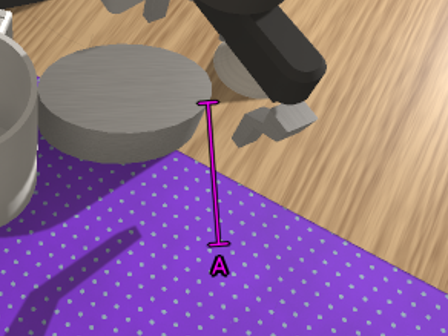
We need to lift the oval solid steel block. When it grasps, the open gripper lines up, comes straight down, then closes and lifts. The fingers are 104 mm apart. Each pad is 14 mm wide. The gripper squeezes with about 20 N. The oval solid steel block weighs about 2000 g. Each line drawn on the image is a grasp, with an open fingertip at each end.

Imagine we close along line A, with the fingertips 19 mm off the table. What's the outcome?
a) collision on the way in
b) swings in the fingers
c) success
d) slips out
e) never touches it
a
